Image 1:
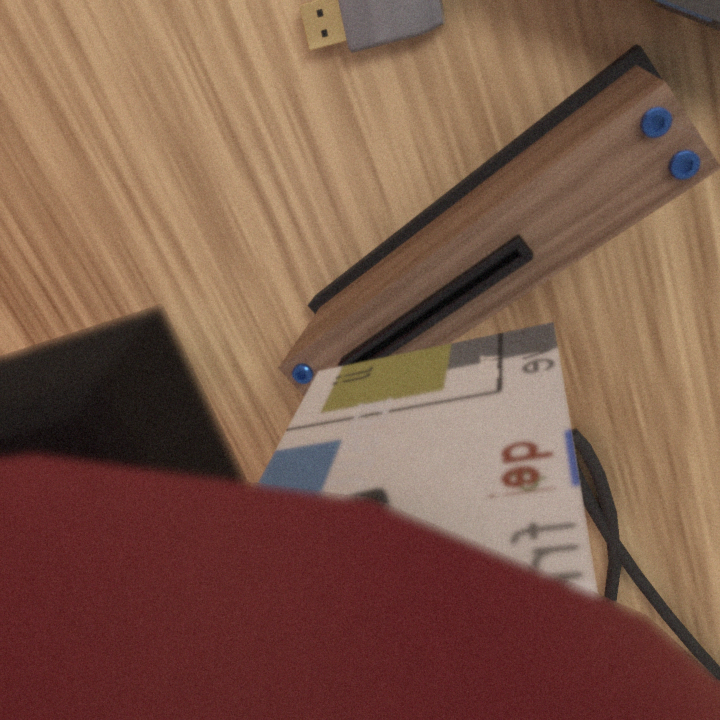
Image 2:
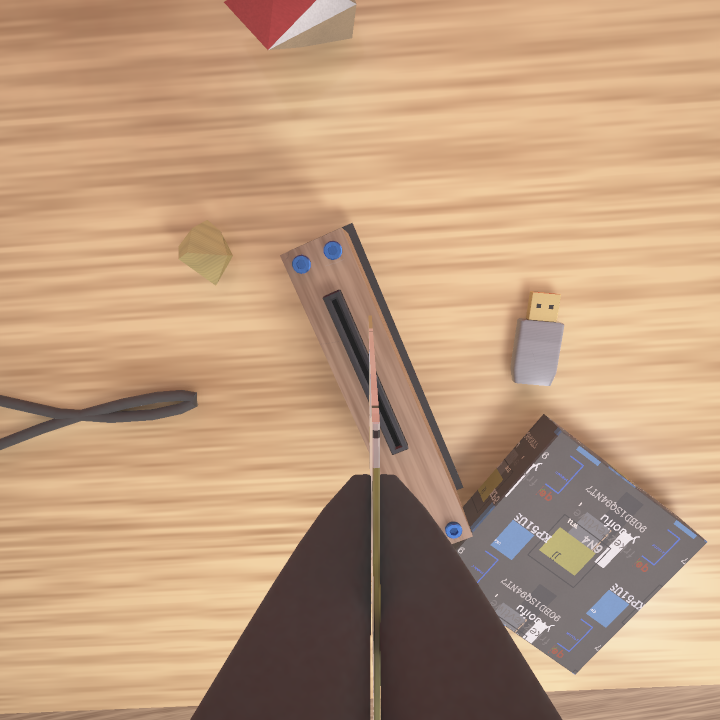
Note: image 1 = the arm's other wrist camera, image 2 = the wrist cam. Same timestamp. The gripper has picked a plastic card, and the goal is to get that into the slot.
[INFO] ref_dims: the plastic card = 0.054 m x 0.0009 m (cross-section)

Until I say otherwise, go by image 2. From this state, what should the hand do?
Turn the plastic card 23° anticlockwise, as seen from its tail end. Move the plastic card 1.5 mm to the left and 4.1 mm toward the top of the picture. Then guide it straight in.
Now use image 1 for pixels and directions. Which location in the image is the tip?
(429, 349)
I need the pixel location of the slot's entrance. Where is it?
(427, 316)
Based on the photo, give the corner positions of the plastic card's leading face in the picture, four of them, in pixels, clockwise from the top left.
(323, 369), (546, 323), (547, 326), (325, 373)
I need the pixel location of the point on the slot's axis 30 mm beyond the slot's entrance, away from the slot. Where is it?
(409, 373)
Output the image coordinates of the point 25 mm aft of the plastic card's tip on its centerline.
(416, 407)
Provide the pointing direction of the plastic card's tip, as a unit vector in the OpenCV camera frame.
[0.20, -0.45, 0.87]
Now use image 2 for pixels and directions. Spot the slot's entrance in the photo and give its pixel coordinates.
(366, 375)
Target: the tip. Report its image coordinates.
(370, 407)
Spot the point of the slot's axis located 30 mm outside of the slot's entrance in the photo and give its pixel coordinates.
(365, 400)
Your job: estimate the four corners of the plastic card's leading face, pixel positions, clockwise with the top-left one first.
(368, 320), (371, 320), (372, 487), (369, 487)
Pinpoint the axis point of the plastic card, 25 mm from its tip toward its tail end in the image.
(371, 439)
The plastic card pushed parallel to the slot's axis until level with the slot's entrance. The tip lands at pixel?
(371, 387)
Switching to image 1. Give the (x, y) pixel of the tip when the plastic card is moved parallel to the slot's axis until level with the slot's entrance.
(441, 307)
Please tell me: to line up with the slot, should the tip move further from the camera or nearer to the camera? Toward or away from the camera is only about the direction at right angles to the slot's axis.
further
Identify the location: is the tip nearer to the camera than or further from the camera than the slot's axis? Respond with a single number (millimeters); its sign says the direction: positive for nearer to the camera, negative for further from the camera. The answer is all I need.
3.4
